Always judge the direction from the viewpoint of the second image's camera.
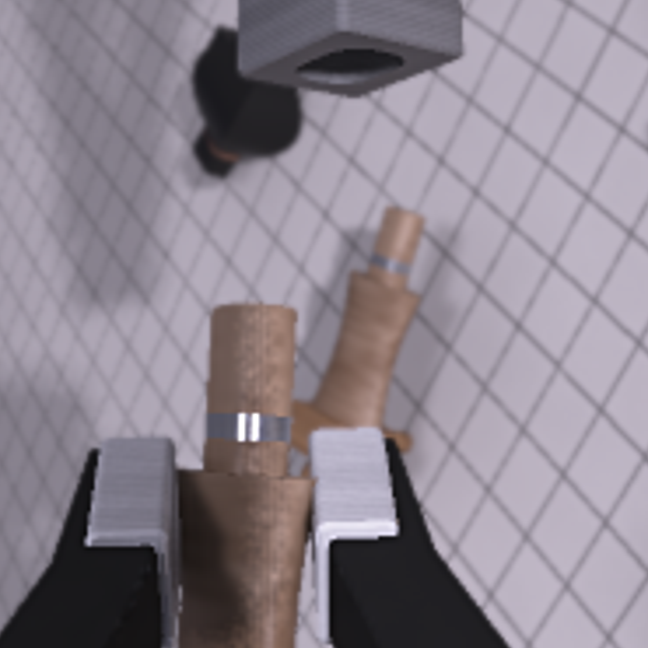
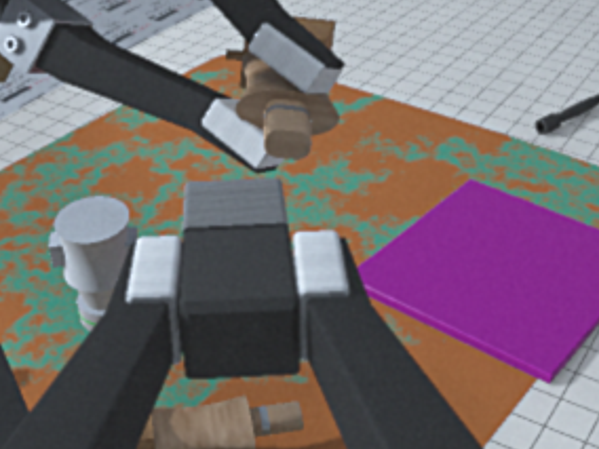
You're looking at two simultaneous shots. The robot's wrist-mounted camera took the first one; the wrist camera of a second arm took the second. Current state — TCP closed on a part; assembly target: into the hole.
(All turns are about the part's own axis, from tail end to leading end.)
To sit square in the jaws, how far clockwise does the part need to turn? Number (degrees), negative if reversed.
+26

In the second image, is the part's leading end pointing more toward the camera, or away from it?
Toward
